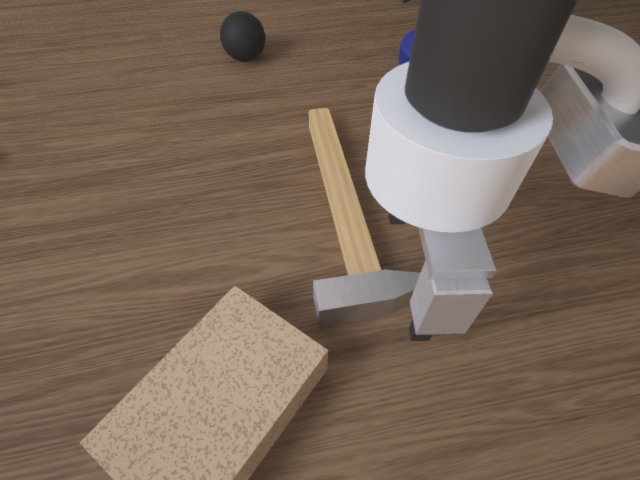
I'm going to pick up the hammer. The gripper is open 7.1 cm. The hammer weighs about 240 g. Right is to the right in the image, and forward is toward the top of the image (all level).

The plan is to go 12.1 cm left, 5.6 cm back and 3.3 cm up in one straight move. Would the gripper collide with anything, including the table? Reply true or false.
false
